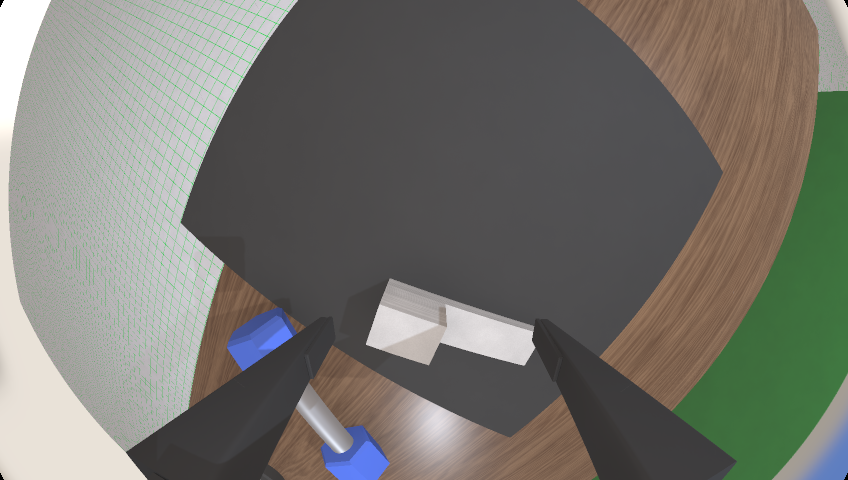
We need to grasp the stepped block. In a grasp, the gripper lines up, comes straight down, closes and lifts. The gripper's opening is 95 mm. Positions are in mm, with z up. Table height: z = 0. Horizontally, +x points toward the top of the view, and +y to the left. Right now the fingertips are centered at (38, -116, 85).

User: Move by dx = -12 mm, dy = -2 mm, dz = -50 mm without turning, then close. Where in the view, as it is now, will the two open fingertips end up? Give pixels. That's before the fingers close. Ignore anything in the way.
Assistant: (363, 305) and (511, 306)

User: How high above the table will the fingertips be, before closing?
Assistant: 35 mm

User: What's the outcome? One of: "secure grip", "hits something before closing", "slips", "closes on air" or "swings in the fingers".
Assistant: slips
